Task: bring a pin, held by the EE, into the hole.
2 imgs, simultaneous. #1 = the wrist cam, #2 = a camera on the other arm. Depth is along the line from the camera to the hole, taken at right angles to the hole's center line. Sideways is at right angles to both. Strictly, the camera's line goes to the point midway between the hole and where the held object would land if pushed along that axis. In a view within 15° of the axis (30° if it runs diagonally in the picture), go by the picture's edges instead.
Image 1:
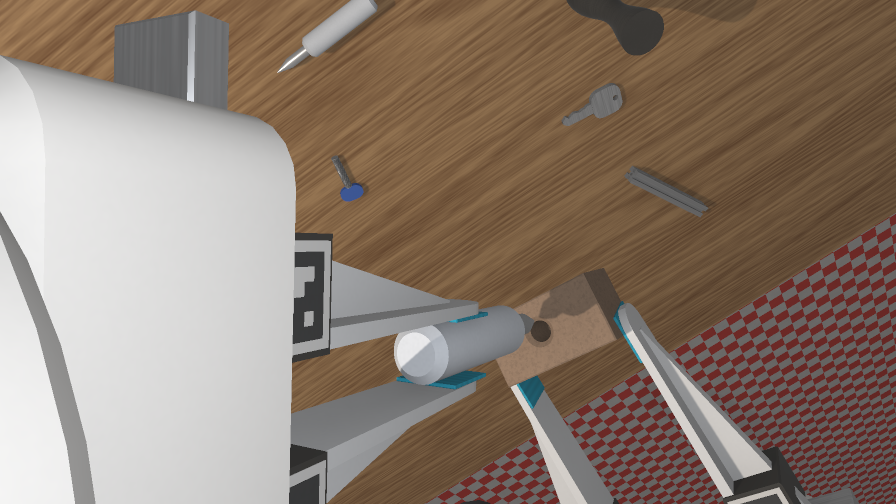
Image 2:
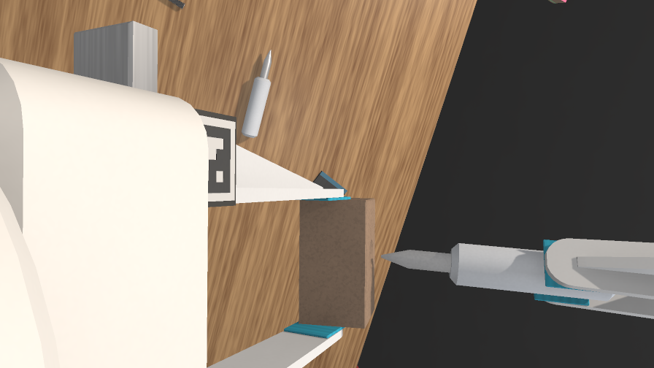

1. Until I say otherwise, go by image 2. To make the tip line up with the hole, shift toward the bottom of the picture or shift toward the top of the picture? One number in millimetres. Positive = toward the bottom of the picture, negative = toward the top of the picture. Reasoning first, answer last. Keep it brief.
Tip at (381, 256), hole at (371, 254)
Gap along the axis ≈ 2.8 mm
Pushed straight in, it lands at (372, 255)
Its miss has a component of 1.7 px toward the bottom of the picture
Scale that way ≈ 3.16 px/mm
Offset = 1.7 / 3.16 = 0.5 mm
Final answer: -0.5
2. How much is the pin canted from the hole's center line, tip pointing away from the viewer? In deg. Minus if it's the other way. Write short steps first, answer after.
If it were straight, the pin would be seen about 84° from end-on
It's seen about 86° from end-on
Its tail end leans 86 - 84 = 2° away from the viewer, so its tip points toward the viewer
Final answer: -2
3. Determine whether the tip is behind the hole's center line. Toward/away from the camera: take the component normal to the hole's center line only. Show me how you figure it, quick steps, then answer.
Image 2: tip at (381, 256), hole at (371, 254)
Image 1: tip at (533, 321), hole at (538, 331)
Let g be the gap along the axis, d the offset away from image 2's camera, and s the offset downward in image 2
s ≈ 0.5 mm
In image 2 it looks 3.2 mm out along the axis: 0.99 g + 0.12 d = 3.2
In image 1 it looks -3.6 mm across the axis (down is positive): -1.0 d + 0.1 s = -3.6
Solving: g = 2.8 mm, d = 3.6 mm
Final answer: yes
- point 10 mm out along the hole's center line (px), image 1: (525, 337)
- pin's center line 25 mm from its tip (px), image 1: (499, 330)
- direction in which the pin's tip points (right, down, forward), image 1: [0.46, -0.01, 0.89]
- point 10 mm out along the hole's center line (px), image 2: (403, 255)
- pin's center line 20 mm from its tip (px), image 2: (444, 262)
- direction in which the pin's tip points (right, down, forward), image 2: [-0.98, -0.07, 0.20]
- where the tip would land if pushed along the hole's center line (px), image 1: (536, 319)
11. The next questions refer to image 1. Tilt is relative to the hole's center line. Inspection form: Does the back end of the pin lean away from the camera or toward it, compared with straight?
The back end leans 3° toward the camera.
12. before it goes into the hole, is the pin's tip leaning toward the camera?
no
